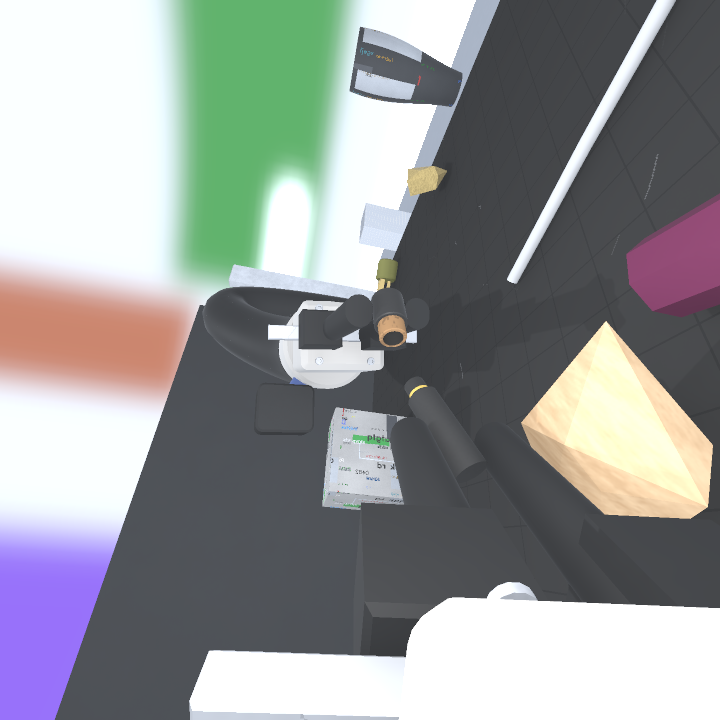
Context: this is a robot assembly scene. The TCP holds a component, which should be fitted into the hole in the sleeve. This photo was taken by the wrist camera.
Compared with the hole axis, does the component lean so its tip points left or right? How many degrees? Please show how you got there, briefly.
Tip at [413, 383]
30 mm back along its center line: [459, 453]
If it were straight, that would be at [428, 463]
The difference has a component of 31.9 px right
At about 3.37 px/mm, that's 31.9 / 3.37 = 9.5 mm
Its back end leans asin(9.5 / 30) = 18° that way, so its tip points left
Answer: Left, 18°
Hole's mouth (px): [393, 338]
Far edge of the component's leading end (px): [414, 389]
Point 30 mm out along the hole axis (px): [403, 400]
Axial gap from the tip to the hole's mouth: 24.8 mm
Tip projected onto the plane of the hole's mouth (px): [403, 333]
